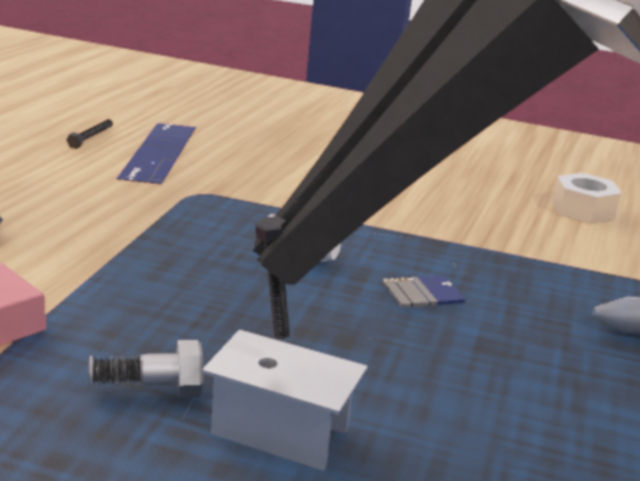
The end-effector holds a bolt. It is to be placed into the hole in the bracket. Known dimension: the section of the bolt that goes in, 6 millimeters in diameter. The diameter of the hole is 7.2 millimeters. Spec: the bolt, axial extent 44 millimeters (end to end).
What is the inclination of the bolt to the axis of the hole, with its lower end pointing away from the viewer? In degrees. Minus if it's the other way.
2
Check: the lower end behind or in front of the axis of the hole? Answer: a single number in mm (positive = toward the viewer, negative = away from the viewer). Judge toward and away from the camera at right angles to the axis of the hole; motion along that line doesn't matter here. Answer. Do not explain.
-1
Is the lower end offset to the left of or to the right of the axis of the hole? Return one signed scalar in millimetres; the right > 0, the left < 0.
4
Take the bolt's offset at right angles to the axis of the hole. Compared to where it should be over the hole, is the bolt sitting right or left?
right
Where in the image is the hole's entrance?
(268, 363)
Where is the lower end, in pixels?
(281, 335)
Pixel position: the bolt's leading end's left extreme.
(273, 336)
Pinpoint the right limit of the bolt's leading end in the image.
(290, 335)
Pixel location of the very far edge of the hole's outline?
(268, 357)
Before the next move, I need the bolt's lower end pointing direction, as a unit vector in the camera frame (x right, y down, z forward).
[0.09, 0.89, 0.45]
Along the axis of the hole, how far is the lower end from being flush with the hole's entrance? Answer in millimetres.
11 mm
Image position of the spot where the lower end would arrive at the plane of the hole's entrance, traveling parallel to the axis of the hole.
(279, 362)
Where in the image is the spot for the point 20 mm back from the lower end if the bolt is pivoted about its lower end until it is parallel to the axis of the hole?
(286, 285)
